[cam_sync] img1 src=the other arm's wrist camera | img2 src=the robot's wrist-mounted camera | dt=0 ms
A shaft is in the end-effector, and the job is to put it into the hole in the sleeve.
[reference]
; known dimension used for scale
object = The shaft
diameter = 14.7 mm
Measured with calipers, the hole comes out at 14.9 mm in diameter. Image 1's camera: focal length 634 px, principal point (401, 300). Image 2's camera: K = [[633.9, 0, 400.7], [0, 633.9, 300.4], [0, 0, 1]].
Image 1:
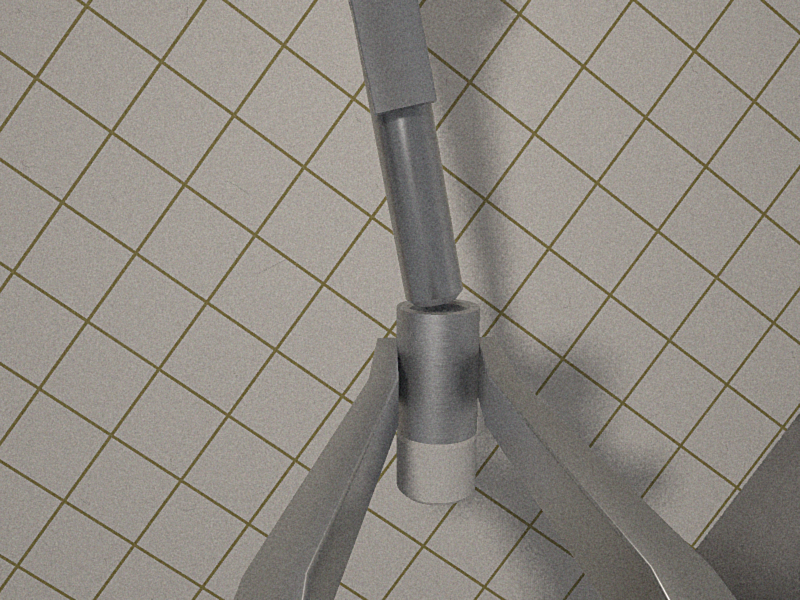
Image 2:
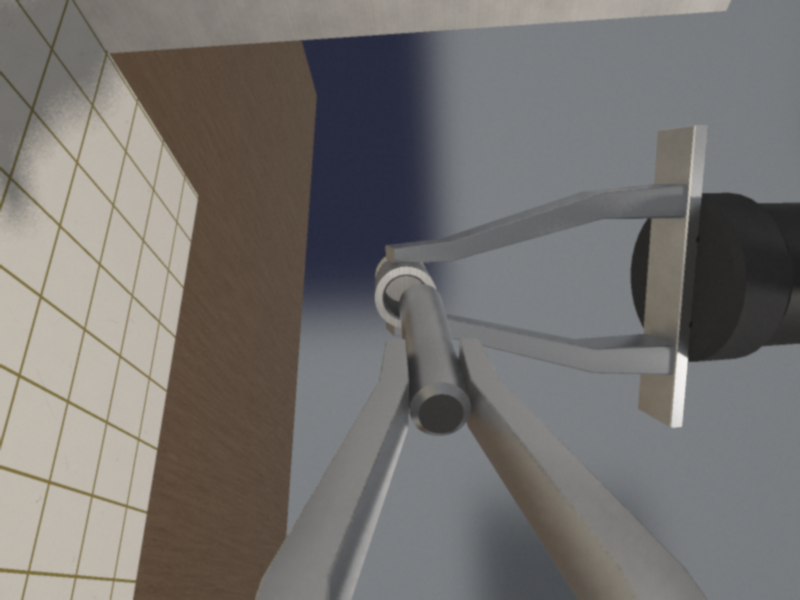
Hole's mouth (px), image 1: (438, 306)
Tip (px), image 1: (435, 301)
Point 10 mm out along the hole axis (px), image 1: (438, 267)
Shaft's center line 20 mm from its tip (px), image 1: (421, 222)
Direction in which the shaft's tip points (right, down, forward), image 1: [0.18, 0.96, 0.20]
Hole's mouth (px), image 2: (406, 297)
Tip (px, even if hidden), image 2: (420, 302)
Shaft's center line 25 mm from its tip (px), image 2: (425, 331)
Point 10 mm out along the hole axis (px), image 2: (407, 303)
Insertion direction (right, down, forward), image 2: [-0.04, -0.18, 0.98]
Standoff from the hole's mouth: 0.002 m
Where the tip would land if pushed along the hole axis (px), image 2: (419, 300)
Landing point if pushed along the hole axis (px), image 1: (435, 309)
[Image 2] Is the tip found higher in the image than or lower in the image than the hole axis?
Lower
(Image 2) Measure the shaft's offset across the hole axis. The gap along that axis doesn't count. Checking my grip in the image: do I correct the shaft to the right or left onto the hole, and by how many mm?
Left, 5 mm
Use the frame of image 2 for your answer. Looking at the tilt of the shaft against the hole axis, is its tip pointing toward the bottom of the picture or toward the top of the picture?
Up
